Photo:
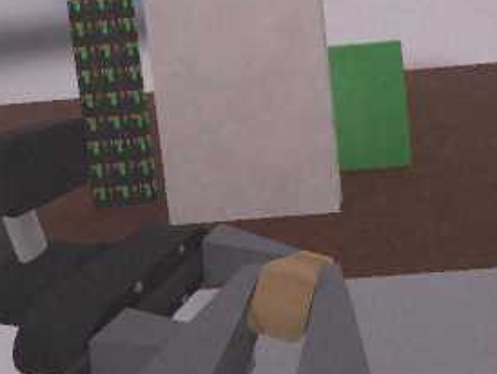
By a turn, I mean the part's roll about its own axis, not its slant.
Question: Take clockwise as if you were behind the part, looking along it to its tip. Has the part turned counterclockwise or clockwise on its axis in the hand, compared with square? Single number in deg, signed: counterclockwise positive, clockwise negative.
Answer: -12
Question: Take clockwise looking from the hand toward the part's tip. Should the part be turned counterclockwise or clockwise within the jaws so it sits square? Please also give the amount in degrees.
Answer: 12° counterclockwise
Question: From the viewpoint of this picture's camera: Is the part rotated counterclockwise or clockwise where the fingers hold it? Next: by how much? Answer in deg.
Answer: 12° clockwise
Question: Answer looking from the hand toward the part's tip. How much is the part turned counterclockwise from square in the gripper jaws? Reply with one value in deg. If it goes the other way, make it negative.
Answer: -12
